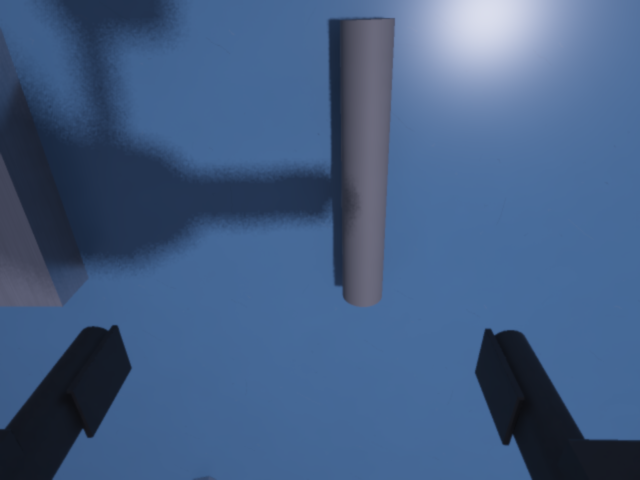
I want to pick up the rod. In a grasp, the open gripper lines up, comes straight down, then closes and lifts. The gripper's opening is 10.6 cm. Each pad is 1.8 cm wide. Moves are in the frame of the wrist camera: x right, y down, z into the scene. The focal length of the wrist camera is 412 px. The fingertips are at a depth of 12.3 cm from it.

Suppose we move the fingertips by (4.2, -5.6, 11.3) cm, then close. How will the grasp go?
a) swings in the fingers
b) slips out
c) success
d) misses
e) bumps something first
c
